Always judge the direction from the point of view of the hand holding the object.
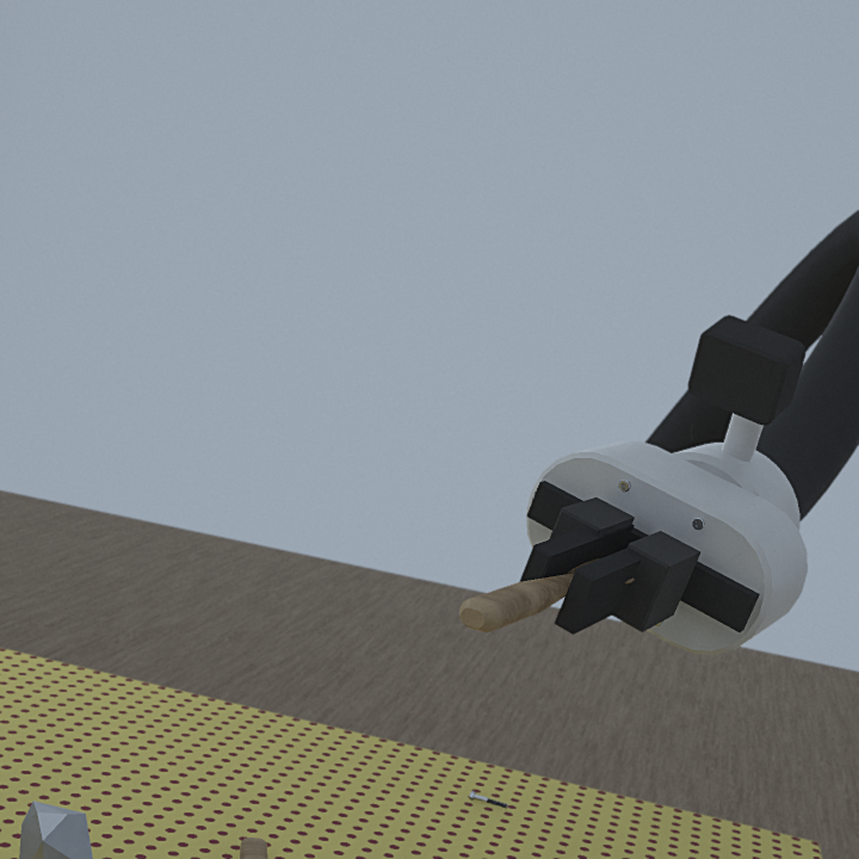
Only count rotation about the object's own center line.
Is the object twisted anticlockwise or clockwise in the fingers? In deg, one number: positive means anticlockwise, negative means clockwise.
-13.9
